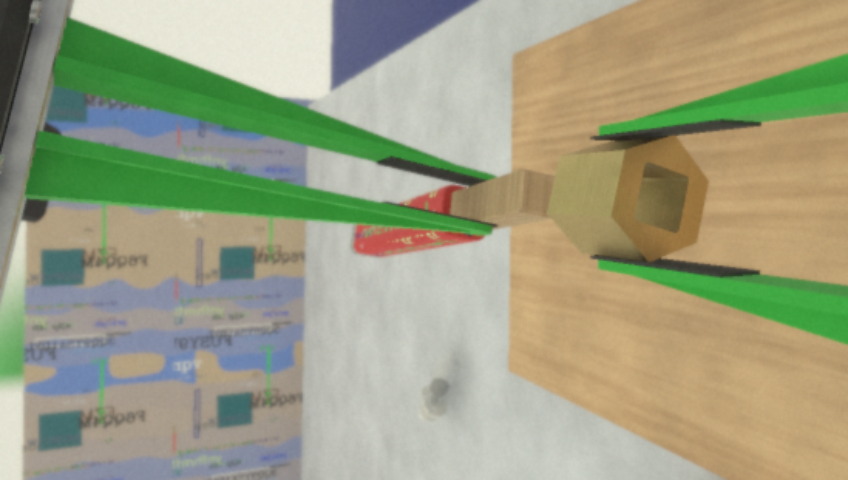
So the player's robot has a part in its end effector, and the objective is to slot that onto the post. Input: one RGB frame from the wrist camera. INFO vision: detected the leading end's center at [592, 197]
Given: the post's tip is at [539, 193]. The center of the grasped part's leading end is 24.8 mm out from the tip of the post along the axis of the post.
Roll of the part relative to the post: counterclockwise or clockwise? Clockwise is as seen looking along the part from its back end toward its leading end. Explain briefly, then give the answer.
Across its leading end, its midline runs from [581, 249] to [604, 146]
Matched to the post, that would run from [584, 250] to [600, 145]
So it's rolled about 4° clockwise
Final answer: Clockwise
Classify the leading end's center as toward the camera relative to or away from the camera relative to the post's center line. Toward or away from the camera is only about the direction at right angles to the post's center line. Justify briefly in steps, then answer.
Leading end at [592, 197], post at [539, 193]
Gap along the axis ≈ 24.8 mm
Pushed straight on, it lands at [539, 209]
Its miss has a component of 3.7 px toward the camera
Scale that way ≈ 2.91 px/mm
Offset = 3.7 / 2.91 = 1.3 mm
Final answer: Toward
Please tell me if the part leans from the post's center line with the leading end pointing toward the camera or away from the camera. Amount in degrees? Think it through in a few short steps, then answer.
Leading end at [592, 197]
20 mm back along its center line: [646, 197]
If it were straight, that would be at [647, 185]
The difference has a component of 3.0 px toward the camera
At about 3.36 px/mm, that's 3.0 / 3.36 = 0.9 mm
Its back end leans asin(0.9 / 20) = 3° that way, so its leading end points away from the camera
Final answer: Away, 3°
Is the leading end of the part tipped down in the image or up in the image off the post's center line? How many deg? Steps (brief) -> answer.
Leading end at [592, 197]
20 mm back along its center line: [646, 197]
If it were straight, that would be at [647, 185]
The difference has a component of 11.8 px down in the image
At about 4.45 px/mm, that's 11.8 / 4.45 = 2.7 mm
Its back end leans asin(2.7 / 20) = 8° that way, so its leading end points up in the image
Final answer: Up, 8°
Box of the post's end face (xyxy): [521, 171, 556, 215]
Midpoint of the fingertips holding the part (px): [607, 197]
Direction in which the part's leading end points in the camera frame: [-0.45, -0.01, 0.89]
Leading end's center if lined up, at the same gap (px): [592, 179]
